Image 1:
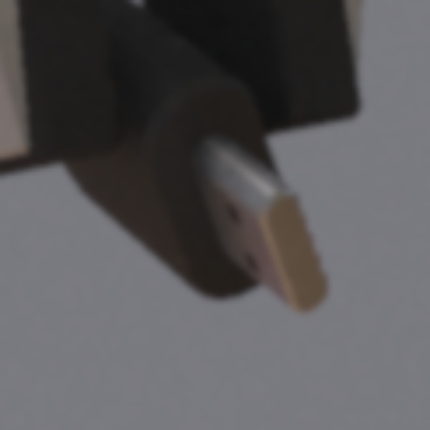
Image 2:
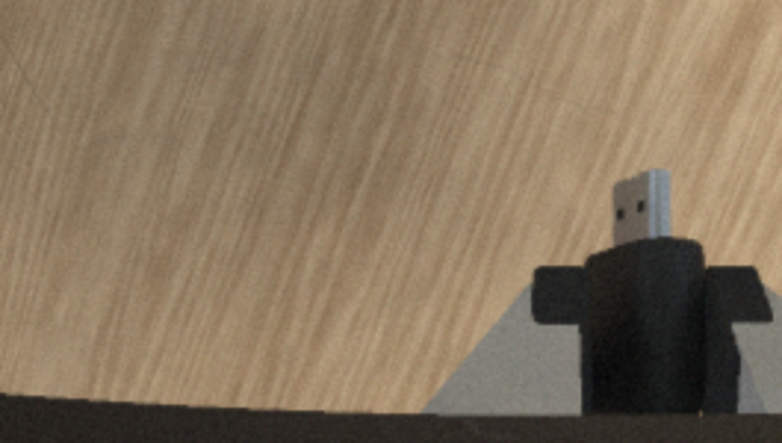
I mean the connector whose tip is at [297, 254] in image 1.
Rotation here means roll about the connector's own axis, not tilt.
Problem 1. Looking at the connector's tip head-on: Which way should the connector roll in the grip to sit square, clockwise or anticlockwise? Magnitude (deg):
clockwise, 29°

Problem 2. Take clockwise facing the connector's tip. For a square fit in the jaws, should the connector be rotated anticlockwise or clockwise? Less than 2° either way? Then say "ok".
clockwise

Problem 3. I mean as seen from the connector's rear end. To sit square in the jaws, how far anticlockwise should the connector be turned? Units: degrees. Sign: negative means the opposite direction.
29

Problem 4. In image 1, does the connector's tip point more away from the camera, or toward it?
toward
